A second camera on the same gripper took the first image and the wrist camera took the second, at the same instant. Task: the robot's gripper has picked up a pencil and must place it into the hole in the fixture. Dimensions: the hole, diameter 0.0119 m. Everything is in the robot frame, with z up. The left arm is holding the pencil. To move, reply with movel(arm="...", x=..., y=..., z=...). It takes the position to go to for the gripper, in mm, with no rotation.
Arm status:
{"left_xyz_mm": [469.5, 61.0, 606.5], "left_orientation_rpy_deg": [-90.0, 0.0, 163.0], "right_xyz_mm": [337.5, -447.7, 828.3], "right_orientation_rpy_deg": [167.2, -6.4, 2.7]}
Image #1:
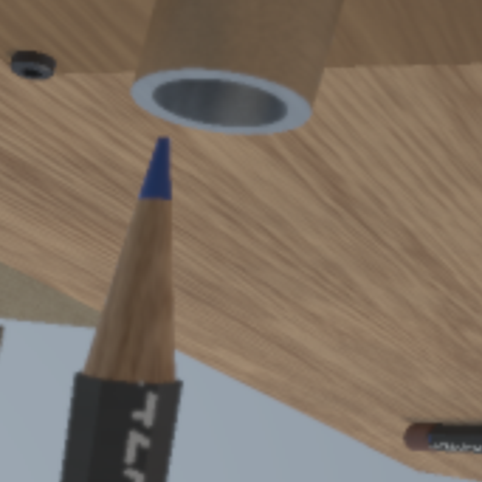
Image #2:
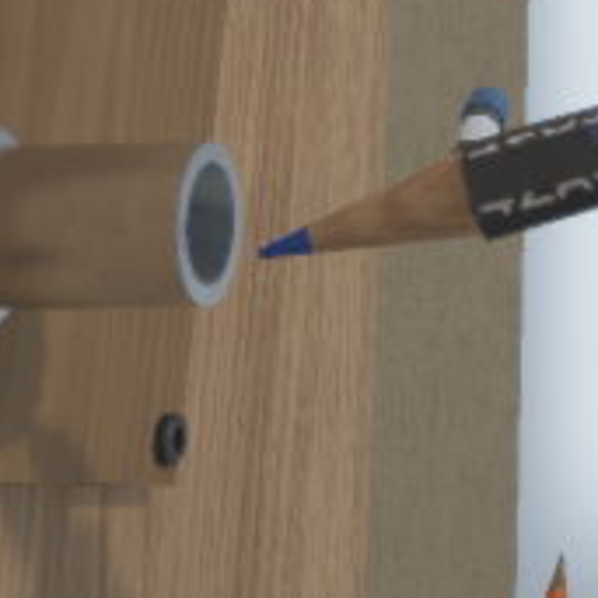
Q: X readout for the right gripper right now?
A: 337.5

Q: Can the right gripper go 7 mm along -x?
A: movel(arm="right", x=330.5, y=-447.7, z=828.3)

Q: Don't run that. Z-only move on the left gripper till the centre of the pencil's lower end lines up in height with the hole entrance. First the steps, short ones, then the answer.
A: Now at [469.5, 61.0, 606.5]
Move by [0.0, 0.0, -3.9]
x: 469.5 + 0.0 = 469.5
y: 61.0 + 0.0 = 61.0
z: 606.5 - 3.9 = 602.6
So: movel(arm="left", x=469.5, y=61.0, z=602.6)
